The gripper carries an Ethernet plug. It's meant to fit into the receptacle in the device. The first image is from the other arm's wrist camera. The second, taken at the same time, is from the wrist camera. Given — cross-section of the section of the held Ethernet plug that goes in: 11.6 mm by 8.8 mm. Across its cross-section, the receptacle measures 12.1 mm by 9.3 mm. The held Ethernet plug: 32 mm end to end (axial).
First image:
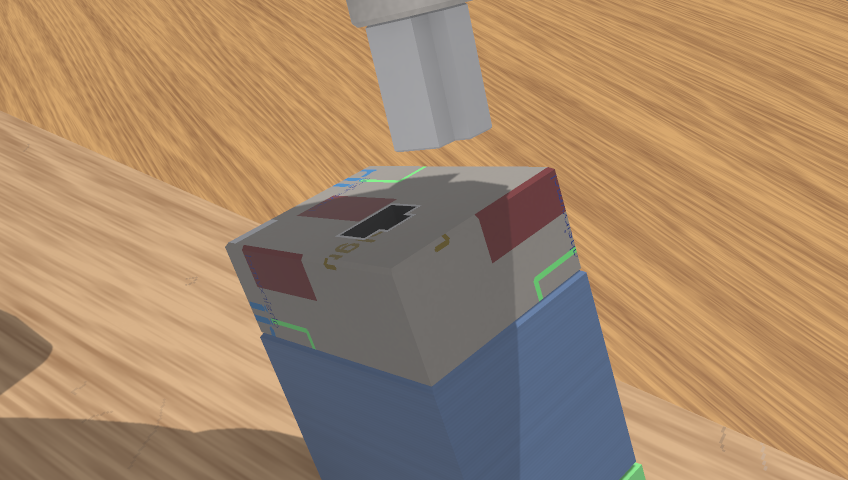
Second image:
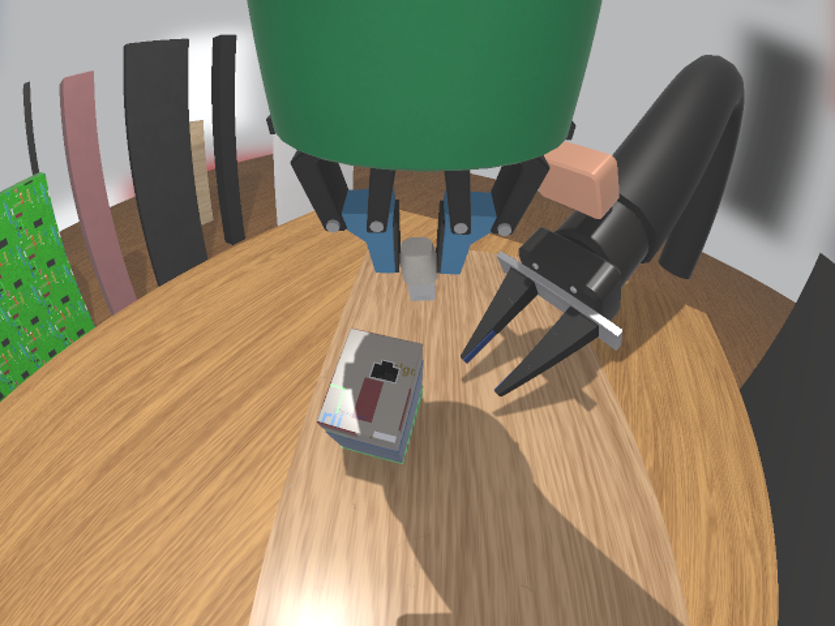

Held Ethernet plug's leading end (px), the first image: (444, 137)
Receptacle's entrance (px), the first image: (378, 220)
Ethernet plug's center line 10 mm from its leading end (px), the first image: (426, 56)
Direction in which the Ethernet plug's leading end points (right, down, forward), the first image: [0.22, 0.94, 0.27]
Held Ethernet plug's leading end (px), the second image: (423, 295)
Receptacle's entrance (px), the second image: (384, 372)
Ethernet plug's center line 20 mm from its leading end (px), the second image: (419, 267)
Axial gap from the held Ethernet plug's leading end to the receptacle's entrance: 18.3 mm
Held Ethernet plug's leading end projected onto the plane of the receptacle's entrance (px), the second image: (422, 315)
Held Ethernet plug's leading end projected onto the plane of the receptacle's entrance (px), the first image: (485, 269)
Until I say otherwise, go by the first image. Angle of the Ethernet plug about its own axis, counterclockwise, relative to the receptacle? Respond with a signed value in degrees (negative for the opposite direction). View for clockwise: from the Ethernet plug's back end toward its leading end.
13
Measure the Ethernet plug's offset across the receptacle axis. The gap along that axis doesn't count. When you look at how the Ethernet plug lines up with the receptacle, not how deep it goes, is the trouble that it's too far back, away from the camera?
No
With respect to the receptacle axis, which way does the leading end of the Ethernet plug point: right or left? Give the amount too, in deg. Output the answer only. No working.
5° left
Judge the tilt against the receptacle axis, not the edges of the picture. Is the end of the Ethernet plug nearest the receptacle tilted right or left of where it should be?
left
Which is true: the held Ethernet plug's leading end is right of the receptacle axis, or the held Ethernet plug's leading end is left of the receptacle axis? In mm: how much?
12.6 mm right
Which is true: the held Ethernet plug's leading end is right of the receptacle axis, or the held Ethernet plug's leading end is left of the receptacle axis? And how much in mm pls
12.6 mm right
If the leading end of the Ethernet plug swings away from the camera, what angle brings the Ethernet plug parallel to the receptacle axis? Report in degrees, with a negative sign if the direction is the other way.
4
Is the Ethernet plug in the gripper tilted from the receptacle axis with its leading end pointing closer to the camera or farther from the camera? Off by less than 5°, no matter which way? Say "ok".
ok
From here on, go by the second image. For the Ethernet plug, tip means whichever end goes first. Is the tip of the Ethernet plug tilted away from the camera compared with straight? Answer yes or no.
no
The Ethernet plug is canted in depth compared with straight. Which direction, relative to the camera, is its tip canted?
Toward the camera
